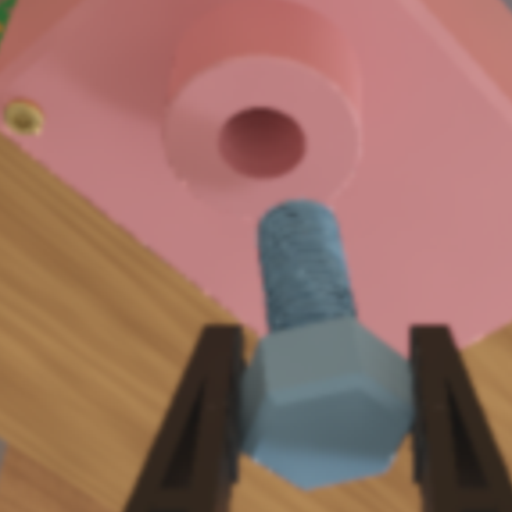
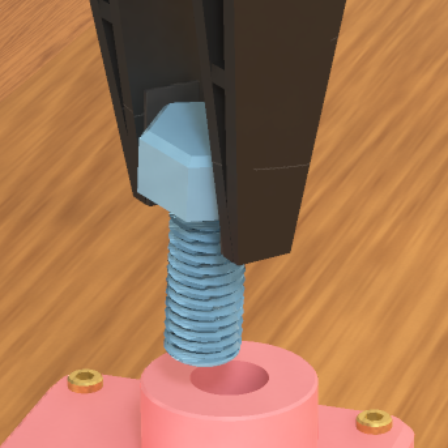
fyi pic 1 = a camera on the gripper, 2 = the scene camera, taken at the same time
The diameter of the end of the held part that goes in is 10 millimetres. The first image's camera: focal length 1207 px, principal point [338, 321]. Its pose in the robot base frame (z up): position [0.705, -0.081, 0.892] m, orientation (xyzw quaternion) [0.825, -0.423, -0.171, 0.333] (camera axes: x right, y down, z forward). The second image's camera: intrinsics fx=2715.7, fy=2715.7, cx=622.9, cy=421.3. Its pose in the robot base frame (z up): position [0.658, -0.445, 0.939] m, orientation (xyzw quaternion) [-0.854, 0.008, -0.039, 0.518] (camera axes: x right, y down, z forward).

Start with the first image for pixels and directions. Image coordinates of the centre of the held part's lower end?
[297, 229]

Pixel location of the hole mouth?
[262, 144]

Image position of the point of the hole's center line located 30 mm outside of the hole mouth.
[248, 322]

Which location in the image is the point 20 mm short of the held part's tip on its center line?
[317, 352]

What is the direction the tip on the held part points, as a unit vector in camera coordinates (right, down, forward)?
[-0.13, -0.70, 0.70]

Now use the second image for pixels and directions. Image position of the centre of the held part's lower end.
[202, 347]

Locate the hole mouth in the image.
[229, 377]

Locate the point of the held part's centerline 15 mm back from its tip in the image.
[207, 247]

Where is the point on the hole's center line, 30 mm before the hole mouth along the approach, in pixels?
[227, 166]

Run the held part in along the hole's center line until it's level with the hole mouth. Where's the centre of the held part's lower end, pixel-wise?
[203, 401]

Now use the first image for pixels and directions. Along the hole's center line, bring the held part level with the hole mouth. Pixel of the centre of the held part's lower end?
[298, 188]

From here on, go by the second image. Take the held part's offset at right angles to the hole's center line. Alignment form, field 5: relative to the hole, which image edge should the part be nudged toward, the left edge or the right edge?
Right edge

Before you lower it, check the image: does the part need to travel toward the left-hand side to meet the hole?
No

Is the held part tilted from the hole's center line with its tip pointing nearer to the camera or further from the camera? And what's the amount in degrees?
7° further

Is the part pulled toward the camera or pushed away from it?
pulled

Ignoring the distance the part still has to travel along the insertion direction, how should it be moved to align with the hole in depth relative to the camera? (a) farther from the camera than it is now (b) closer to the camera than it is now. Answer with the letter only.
a

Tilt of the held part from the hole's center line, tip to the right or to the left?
Left

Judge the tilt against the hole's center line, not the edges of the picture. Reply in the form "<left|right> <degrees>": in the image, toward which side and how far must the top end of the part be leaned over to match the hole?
left 3

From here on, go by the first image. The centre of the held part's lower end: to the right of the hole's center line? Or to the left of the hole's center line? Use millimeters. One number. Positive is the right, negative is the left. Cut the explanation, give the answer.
4.6

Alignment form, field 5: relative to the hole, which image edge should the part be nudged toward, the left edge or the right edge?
Left edge
